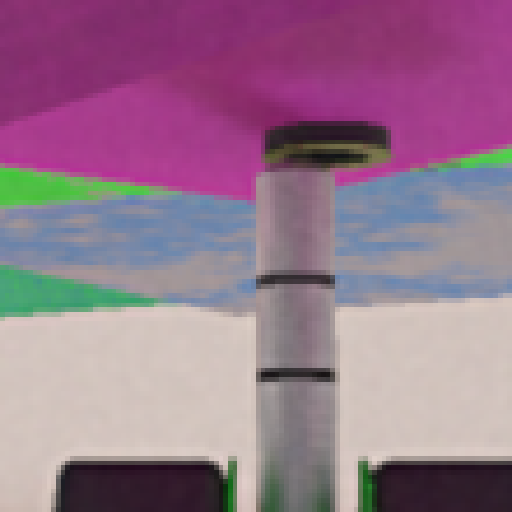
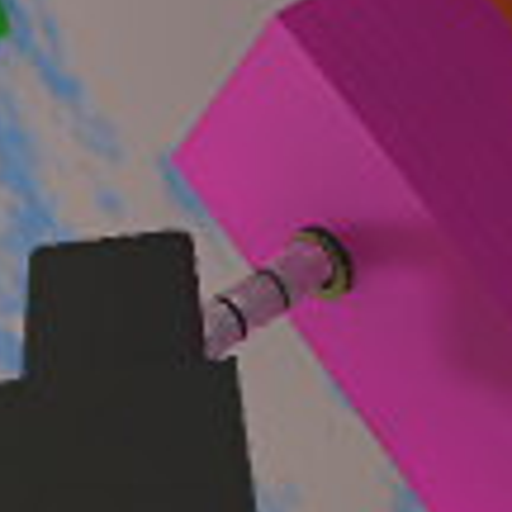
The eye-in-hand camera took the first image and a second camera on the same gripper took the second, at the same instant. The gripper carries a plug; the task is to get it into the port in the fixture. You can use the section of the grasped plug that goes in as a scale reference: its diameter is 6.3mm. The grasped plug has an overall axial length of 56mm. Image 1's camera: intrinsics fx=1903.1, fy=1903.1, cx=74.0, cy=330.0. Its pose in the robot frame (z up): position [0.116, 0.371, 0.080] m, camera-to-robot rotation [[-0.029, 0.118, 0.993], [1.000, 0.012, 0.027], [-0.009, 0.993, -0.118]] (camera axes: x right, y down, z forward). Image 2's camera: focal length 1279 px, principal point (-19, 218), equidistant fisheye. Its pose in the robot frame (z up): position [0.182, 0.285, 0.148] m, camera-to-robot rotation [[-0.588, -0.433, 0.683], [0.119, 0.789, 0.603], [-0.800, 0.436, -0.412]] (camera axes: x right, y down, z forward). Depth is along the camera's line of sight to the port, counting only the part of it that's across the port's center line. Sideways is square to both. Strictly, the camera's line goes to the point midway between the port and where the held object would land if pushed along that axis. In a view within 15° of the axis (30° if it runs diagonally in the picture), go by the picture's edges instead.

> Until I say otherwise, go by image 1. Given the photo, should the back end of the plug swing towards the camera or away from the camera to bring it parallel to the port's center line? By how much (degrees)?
0.0°
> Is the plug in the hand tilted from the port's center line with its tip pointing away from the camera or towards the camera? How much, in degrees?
0.0°
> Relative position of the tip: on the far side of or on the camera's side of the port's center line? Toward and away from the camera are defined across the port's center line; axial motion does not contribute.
camera's side
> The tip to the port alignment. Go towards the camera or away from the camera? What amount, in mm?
1.6 mm away
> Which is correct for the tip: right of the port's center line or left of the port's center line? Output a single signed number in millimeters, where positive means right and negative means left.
-2.6
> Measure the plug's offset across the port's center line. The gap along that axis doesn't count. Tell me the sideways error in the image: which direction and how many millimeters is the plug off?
Left, 2.6 mm
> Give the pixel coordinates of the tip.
(295, 166)
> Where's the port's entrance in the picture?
(327, 157)
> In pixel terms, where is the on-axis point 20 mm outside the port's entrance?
(328, 404)
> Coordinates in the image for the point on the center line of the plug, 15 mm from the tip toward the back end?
(295, 352)
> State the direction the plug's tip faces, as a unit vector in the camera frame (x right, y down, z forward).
[0.01, -0.99, 0.12]
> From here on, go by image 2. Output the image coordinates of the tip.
(318, 258)
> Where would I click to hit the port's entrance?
(315, 266)
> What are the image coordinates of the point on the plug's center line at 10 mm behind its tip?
(265, 294)
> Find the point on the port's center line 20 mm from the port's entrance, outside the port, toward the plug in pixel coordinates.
(207, 339)
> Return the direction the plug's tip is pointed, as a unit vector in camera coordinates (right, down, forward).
[0.80, -0.44, 0.41]
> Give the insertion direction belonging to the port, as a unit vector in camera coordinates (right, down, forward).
[0.80, -0.44, 0.41]
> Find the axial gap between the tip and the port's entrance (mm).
1.0
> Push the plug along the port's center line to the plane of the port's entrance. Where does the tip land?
(323, 254)
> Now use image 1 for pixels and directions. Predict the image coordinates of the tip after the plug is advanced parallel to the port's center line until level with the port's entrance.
(294, 153)
